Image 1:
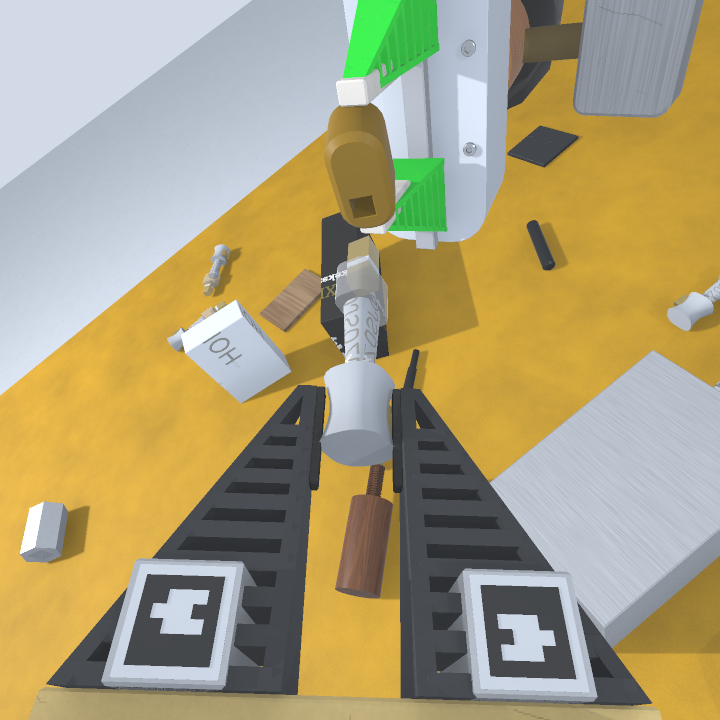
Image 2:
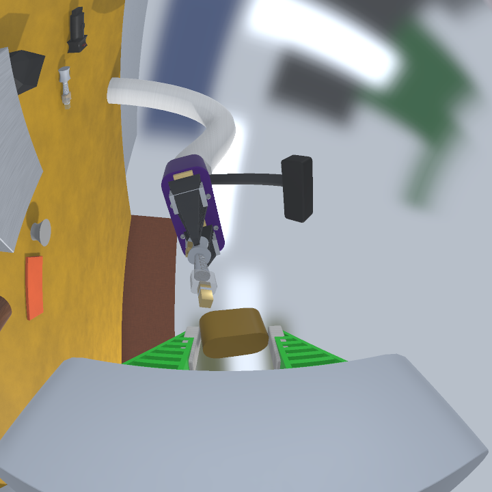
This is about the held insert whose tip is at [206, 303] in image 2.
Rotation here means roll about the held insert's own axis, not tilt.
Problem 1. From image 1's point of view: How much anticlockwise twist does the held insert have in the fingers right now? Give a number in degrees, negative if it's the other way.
29

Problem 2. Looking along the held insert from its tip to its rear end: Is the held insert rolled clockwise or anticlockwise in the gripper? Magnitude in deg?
Clockwise, 29°

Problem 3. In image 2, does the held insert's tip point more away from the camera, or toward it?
Toward
